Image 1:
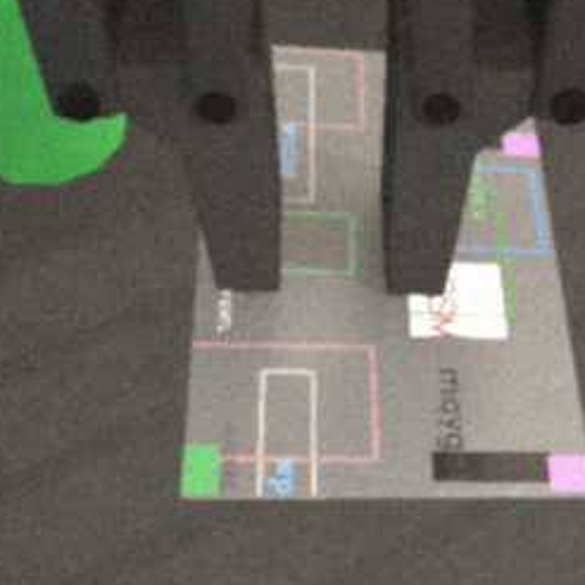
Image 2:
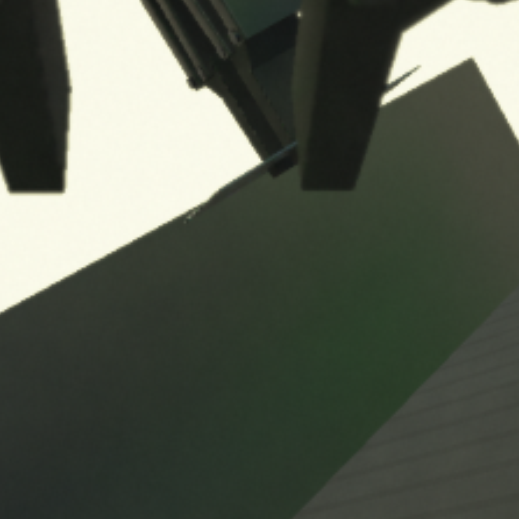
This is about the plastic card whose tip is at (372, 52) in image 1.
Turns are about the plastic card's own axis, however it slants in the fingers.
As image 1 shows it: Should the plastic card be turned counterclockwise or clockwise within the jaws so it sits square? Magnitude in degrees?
Counterclockwise, 3°
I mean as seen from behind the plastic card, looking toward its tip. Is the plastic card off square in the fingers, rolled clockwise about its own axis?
Yes
